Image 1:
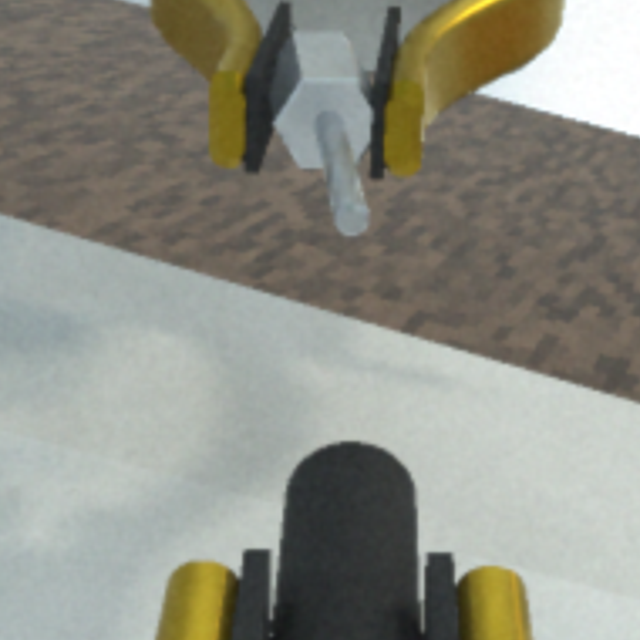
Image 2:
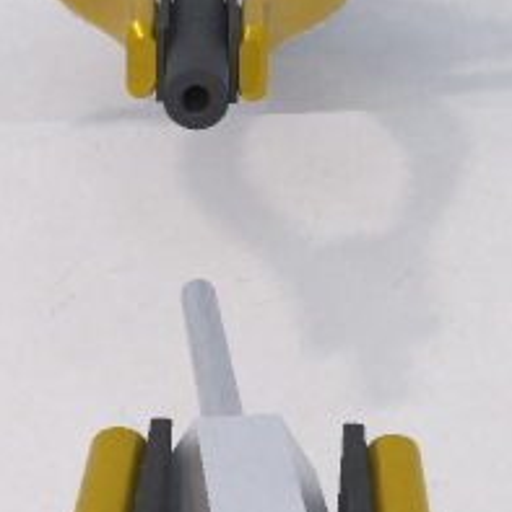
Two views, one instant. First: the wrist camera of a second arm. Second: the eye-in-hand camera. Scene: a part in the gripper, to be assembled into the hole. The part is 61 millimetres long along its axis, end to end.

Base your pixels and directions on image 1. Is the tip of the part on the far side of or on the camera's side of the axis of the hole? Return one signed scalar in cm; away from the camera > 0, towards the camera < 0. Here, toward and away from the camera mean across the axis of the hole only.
0.16
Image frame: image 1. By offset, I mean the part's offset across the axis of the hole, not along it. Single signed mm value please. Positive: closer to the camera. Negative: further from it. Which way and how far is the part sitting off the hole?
-1.6
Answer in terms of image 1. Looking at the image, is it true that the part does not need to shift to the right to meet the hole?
No
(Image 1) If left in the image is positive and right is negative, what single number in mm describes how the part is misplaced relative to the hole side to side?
+0.9 mm
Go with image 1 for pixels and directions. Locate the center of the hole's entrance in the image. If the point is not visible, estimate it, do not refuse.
[350, 497]
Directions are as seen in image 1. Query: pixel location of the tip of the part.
[352, 221]
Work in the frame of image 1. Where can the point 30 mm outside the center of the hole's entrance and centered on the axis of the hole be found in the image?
[356, 336]
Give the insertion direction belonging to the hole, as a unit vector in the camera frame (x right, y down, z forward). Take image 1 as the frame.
[0.05, 0.34, -0.94]
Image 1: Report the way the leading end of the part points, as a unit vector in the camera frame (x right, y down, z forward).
[0.15, 0.33, -0.93]
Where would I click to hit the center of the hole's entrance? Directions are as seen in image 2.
[196, 100]
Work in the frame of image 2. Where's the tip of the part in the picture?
[197, 292]
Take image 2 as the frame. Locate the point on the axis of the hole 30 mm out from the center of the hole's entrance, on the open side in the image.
[193, 169]
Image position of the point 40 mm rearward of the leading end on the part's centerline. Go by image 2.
[240, 501]
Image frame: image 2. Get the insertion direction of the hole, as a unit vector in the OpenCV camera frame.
[-0.11, -0.35, 0.93]
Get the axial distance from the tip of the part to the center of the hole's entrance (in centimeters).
6.42 cm
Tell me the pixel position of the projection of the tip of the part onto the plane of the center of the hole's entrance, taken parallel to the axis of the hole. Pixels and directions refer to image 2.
[201, 109]
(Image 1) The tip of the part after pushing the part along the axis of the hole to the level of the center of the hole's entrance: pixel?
[339, 514]
